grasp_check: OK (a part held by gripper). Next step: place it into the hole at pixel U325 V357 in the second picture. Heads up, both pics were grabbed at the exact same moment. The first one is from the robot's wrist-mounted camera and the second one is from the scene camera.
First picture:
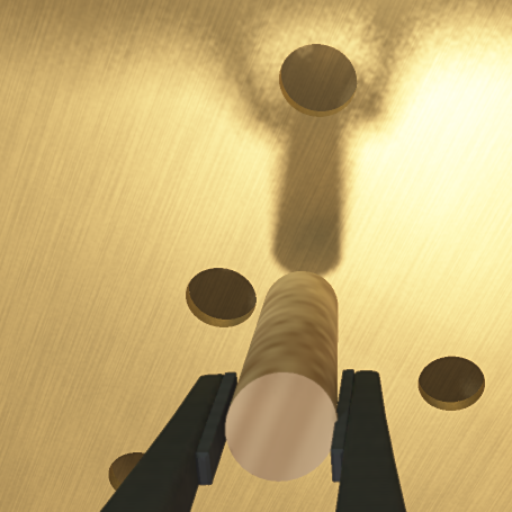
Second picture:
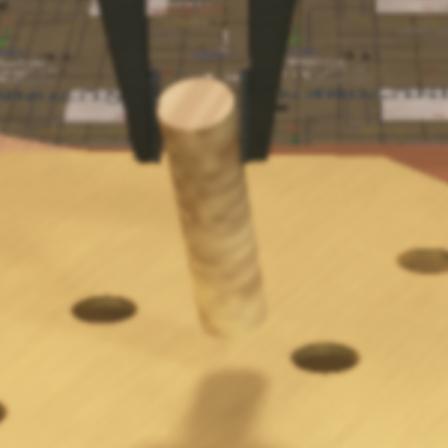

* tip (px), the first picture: (301, 307)
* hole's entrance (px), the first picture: (221, 298)
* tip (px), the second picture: (233, 315)
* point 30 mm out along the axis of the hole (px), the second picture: (326, 200)
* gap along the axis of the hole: 1.10 cm
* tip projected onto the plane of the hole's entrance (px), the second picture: (234, 371)
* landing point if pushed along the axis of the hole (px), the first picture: (309, 270)
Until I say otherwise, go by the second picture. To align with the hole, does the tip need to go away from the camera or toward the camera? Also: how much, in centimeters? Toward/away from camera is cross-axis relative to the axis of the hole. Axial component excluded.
away, 0.50 cm
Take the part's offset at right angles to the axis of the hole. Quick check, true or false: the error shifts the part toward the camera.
True
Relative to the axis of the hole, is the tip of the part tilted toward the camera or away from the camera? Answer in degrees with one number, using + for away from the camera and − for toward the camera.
19
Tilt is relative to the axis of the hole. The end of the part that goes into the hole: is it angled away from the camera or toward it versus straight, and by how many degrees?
Away from the camera, 19°
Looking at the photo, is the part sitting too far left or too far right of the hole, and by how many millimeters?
Too far left, 16.1 mm
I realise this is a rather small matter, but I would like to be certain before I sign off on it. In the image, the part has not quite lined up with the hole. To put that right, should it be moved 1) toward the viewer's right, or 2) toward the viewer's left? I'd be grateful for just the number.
1
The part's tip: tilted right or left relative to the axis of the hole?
right
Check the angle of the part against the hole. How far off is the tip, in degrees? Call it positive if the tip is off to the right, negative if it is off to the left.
+6°
